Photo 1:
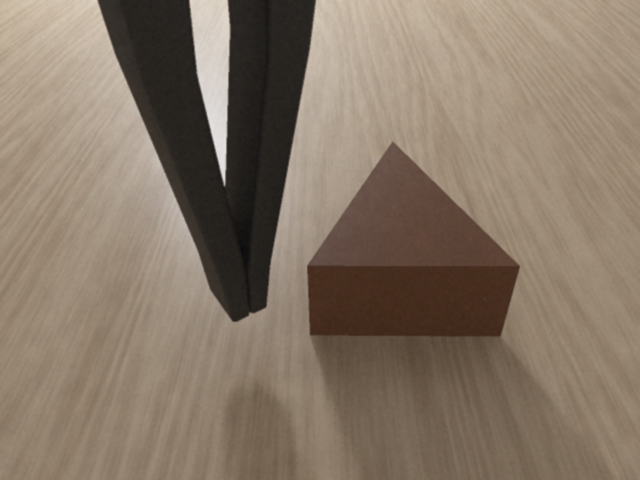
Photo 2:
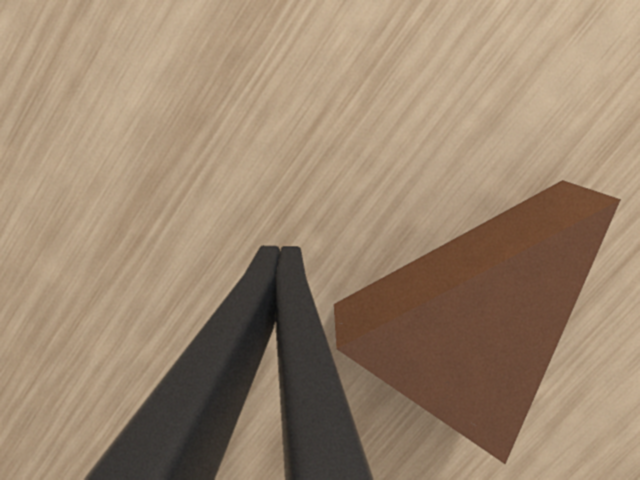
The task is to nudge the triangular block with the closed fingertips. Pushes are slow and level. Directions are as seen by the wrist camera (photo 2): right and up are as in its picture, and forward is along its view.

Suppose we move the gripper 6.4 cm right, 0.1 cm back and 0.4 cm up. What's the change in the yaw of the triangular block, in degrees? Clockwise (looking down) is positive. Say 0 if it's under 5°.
15
